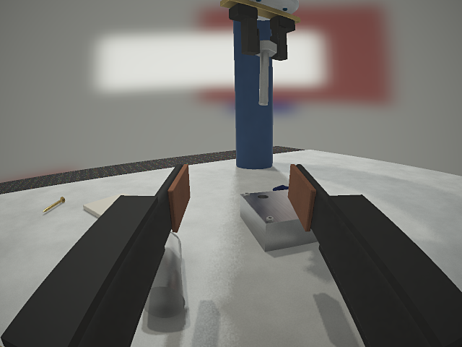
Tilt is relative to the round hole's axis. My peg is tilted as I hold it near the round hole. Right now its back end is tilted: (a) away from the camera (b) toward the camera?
a
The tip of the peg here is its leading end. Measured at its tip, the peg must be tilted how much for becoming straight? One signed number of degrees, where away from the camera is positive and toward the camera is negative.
+7°
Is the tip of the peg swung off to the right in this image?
No.
